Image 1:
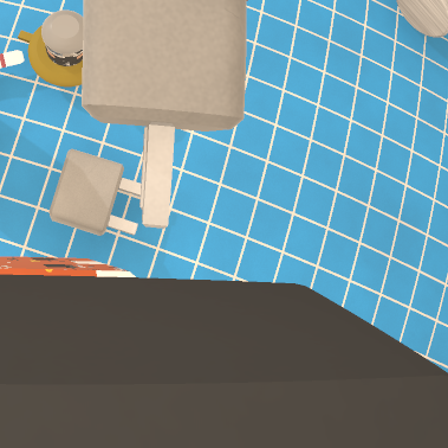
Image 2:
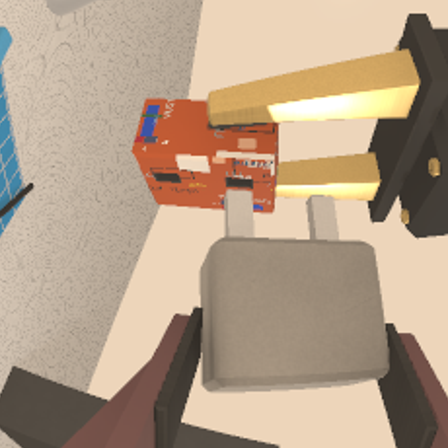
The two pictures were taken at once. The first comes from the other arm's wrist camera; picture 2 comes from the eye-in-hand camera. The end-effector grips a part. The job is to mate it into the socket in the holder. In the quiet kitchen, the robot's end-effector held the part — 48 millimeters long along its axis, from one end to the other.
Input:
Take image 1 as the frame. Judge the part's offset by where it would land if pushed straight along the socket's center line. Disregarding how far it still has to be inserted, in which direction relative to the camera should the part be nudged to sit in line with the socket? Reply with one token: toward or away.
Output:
away

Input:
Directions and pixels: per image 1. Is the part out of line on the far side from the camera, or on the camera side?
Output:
On the camera side, 19.7 mm.

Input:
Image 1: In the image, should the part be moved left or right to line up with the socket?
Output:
Left

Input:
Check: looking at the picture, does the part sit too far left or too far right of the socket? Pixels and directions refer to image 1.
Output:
Too far right

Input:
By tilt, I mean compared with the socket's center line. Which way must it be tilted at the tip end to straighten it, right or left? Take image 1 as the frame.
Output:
right

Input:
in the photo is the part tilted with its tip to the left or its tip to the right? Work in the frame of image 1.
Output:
left

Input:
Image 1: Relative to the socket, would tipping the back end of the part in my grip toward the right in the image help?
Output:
No

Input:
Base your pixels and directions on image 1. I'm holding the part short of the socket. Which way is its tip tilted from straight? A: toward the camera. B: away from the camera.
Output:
B

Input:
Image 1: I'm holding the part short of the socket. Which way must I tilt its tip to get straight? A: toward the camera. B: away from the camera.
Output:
A

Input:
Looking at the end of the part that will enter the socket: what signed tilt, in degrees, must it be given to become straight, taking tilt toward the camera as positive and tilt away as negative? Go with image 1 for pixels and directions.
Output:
9°
